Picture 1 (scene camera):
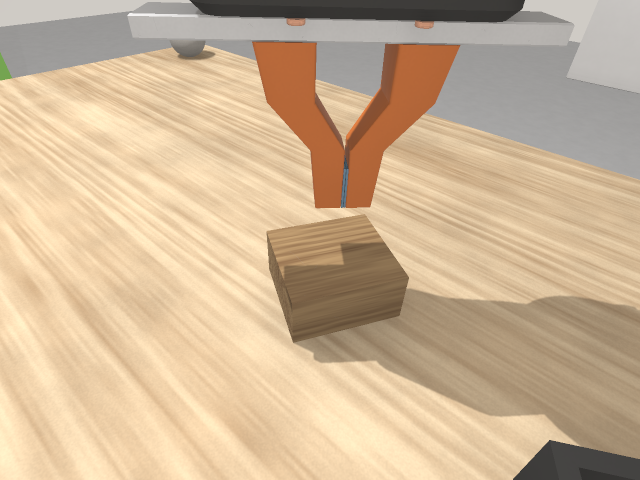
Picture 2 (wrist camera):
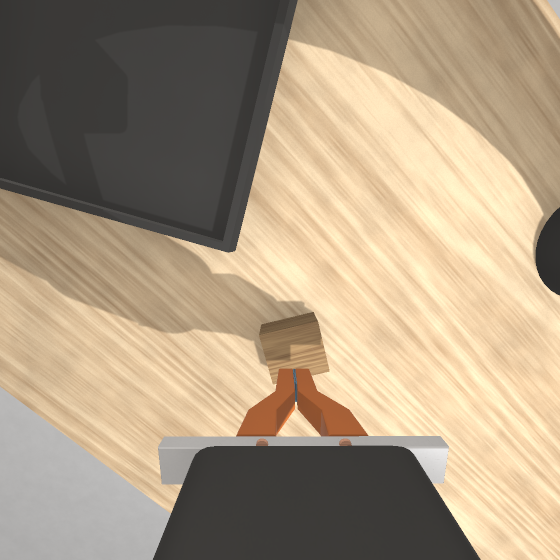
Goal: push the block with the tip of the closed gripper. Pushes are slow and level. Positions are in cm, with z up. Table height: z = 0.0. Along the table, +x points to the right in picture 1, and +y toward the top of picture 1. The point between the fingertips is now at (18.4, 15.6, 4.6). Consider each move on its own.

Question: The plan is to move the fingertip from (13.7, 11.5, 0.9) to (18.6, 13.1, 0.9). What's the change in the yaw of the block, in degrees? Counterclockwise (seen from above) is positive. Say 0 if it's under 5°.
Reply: 43

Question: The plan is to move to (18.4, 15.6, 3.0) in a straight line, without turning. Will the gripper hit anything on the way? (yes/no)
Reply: no

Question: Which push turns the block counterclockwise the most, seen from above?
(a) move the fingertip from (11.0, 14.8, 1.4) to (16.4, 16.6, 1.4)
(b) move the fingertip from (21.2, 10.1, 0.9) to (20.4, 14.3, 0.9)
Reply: (b)

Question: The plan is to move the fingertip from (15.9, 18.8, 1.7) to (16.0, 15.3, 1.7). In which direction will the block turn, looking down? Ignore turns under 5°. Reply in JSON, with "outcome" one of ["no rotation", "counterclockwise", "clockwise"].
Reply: {"outcome": "counterclockwise"}

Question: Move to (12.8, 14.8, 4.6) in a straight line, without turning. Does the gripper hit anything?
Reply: No.

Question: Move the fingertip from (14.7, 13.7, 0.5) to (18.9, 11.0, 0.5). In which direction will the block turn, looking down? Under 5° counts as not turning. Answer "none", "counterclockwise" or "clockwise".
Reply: counterclockwise

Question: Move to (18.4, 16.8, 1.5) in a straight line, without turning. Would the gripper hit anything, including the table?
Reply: Yes

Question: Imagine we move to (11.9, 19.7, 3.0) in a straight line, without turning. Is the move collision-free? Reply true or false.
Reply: true
